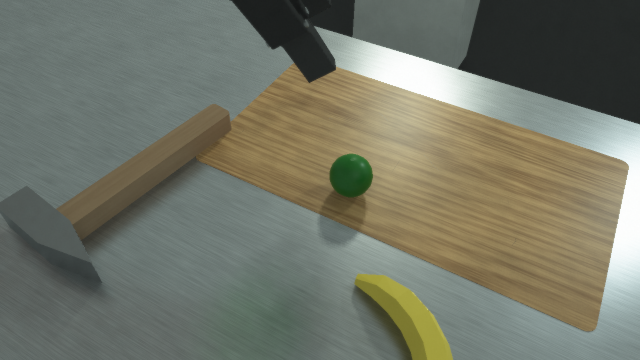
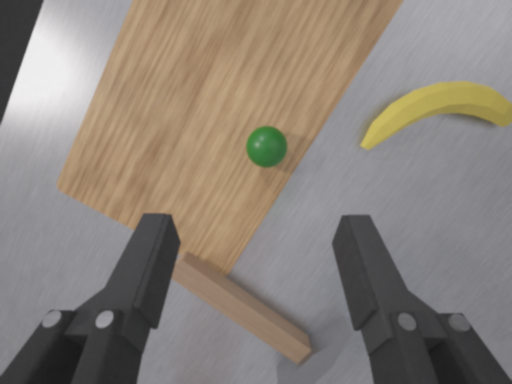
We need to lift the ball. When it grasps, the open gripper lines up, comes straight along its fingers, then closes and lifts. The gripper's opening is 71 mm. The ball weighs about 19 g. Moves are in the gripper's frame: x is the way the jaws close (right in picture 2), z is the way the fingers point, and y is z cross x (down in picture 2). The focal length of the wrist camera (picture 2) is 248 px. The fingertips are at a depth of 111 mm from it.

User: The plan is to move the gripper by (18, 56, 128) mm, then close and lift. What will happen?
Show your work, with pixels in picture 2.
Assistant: Open fingertips: (238, 160) and (311, 160)
Their height above the table: 13 mm
Way in: clear.
The fingers overlap it by 18 mm from their tips.
Width at the pads: 35 mm
Once gripped, the pads press on it about 20° from head-on.
Weight: about 19 g
Center of mass: (266, 147)
The pads can hold that.
Answer: It's held firmly, and lifts cleanly.

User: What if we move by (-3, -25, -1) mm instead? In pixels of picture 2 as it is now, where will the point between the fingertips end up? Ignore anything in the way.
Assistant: (247, 190)

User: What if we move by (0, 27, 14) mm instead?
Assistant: (256, 239)

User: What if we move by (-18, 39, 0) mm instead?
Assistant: (224, 272)

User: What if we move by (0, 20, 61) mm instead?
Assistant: (256, 175)

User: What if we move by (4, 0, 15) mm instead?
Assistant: (263, 204)

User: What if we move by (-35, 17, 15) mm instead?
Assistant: (191, 224)

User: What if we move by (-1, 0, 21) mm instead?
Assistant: (255, 196)

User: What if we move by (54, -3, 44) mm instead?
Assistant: (351, 164)
